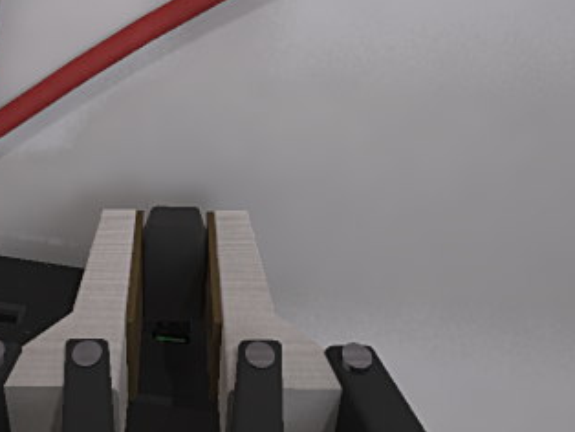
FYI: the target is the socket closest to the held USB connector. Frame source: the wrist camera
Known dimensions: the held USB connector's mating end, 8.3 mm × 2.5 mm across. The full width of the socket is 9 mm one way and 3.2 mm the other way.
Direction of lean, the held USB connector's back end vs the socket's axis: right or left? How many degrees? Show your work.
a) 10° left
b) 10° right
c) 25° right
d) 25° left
Tip at (173, 330)
30 mm back along its center line: (174, 224)
If it were straight, that would be at (201, 222)
The difference has a component of 24.7 px left
At about 4.85 px/mm, that's 24.7 / 4.85 = 5.1 mm
Its back end leans asin(5.1 / 30) = 10° that way, so its tip points right
=> a

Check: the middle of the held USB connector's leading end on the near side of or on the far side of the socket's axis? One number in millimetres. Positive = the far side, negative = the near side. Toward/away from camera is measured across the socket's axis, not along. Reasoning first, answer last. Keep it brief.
Tip at (173, 330), socket at (171, 336)
Gap along the axis ≈ 1.7 mm
Pushed straight in, it lands at (172, 336)
Its miss has a component of 0.9 px to the far side
Scale that way ≈ 3.57 px/mm
Offset = 0.9 / 3.57 = 0.3 mm
=> 0.3

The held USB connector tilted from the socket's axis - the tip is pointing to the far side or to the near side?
far side

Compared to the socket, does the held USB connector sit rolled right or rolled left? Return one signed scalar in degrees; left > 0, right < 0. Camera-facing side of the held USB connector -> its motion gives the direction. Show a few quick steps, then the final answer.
Across its tip, its midline runs from (155, 330) to (191, 330)
Matched to the socket, that would run from (155, 330) to (191, 330)
So it's rolled about 0°
=> 0
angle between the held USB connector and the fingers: 90°
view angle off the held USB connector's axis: 41°
